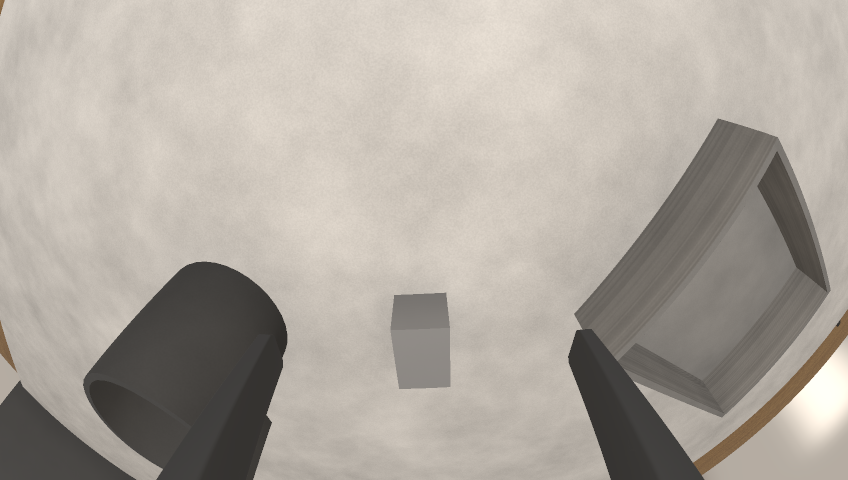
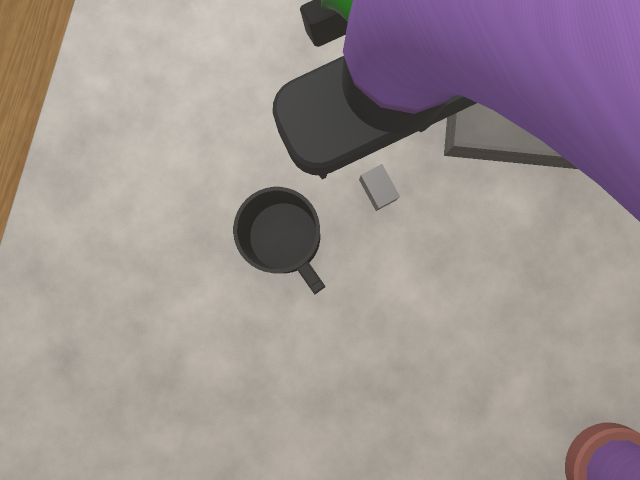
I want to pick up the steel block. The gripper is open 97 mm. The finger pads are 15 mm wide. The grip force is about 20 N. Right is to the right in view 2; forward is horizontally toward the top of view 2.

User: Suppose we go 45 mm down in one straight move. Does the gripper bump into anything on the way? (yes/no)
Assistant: no
